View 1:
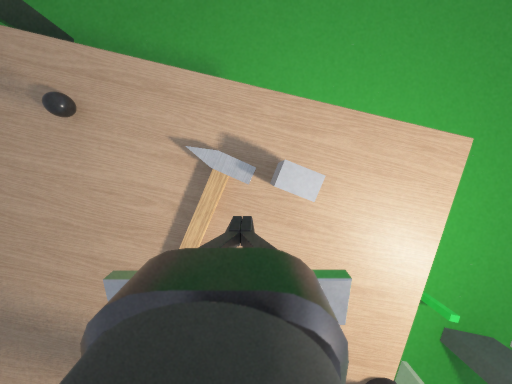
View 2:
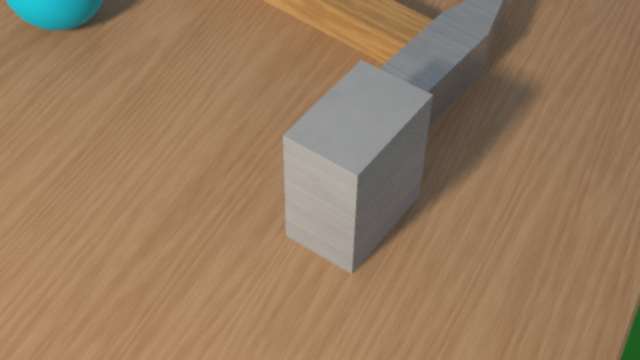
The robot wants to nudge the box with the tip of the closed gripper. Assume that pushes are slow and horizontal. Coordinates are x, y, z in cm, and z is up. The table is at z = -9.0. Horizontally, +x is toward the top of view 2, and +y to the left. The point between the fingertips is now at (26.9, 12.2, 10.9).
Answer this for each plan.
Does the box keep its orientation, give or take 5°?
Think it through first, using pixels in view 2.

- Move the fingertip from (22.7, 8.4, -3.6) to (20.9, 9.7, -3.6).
Center of mass: (356, 168)
Path: (411, 91) to (386, 117)
The line of the push goes through the center of mass.
That leaves almost no lever to turn it.
Answer: Yes
